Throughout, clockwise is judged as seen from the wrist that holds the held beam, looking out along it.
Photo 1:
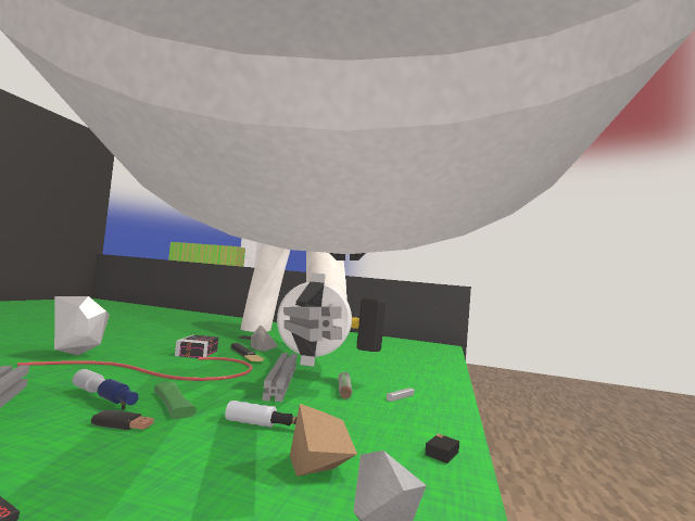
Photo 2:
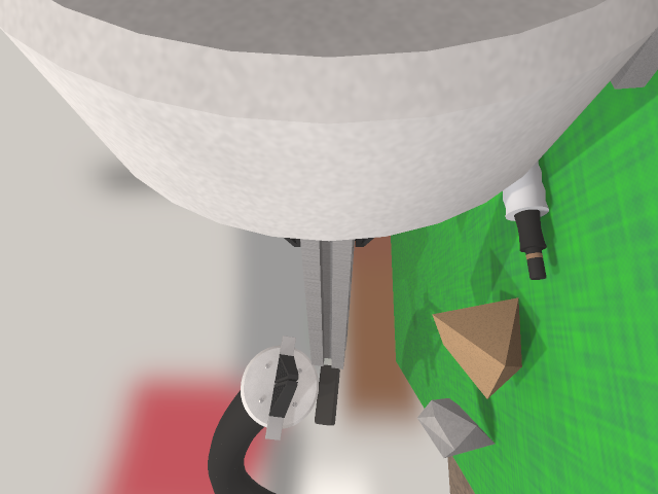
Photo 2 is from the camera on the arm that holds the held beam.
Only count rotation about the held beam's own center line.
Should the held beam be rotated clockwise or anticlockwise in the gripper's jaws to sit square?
anticlockwise
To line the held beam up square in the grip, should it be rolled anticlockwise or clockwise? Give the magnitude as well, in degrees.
9° anticlockwise
